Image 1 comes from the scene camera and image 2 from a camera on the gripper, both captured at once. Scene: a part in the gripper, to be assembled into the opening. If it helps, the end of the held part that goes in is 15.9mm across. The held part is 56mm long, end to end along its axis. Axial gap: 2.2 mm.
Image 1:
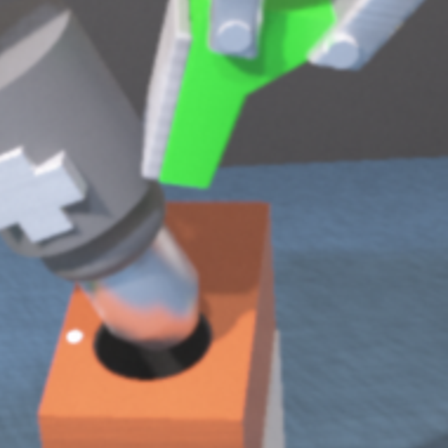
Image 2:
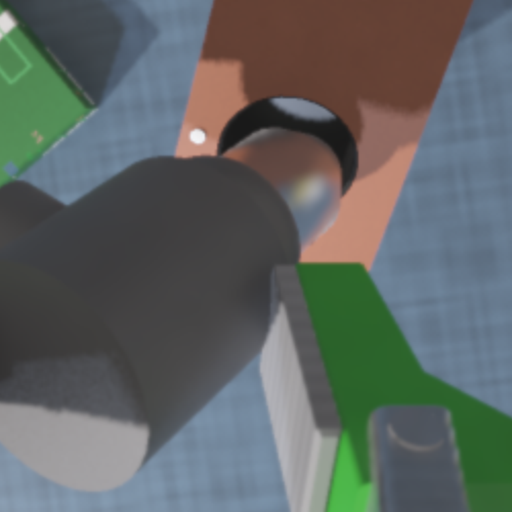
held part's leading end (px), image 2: (306, 168)
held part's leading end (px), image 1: (170, 326)
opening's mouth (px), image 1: (152, 339)

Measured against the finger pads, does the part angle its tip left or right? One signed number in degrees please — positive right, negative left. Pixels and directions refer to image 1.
+39

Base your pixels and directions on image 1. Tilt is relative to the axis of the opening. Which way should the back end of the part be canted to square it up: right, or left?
It should be canted right.

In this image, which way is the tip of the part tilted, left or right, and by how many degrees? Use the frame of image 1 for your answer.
Right, 24 degrees
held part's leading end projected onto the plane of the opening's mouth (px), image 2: (308, 160)
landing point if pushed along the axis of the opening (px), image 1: (171, 336)
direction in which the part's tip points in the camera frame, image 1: [0.43, 0.80, 0.42]
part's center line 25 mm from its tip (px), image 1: (93, 210)
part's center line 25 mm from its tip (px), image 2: (206, 247)
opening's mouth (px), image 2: (286, 158)
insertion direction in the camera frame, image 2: [0.26, -0.51, 0.82]
